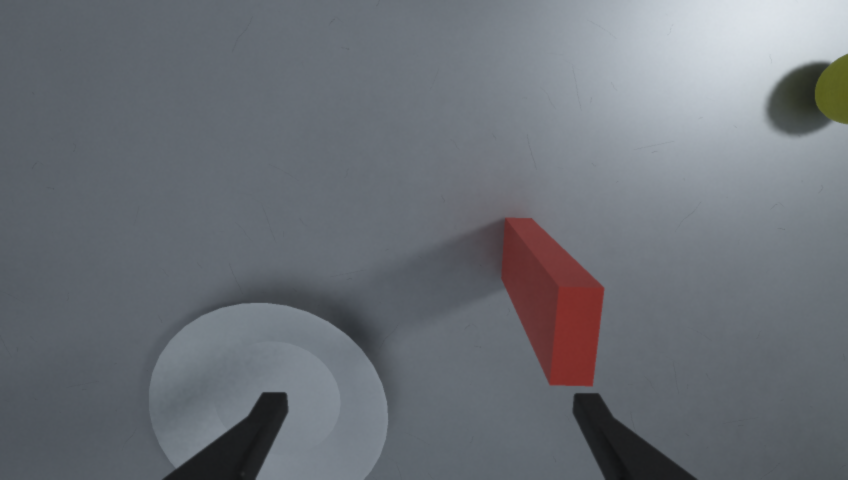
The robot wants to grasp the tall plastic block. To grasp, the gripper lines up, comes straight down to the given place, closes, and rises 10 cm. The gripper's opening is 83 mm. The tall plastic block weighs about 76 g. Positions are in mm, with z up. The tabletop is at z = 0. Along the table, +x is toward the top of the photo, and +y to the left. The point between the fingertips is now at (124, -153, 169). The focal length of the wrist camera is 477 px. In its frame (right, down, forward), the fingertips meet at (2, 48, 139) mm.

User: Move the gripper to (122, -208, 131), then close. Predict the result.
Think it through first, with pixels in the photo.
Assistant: Open fingertips: (465, 348) and (690, 349)
Their height above the table: 131 mm
Way in: clear.
Between the pads: nothing. They close 3 mm short of it.
Answer: The fingers miss it, and close on air.

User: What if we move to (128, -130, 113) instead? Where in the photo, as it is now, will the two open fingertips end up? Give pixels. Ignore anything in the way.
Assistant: (269, 313) and (474, 313)

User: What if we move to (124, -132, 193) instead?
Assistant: (171, 457) and (511, 459)

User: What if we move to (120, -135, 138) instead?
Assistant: (261, 362) and (494, 362)

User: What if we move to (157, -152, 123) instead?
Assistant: (312, 250) and (538, 250)

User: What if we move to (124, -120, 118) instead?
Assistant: (242, 327) and (451, 328)

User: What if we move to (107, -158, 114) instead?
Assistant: (341, 363) and (543, 364)

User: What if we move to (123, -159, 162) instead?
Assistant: (312, 391) and (583, 392)

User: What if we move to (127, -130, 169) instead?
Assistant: (207, 391) and (491, 392)
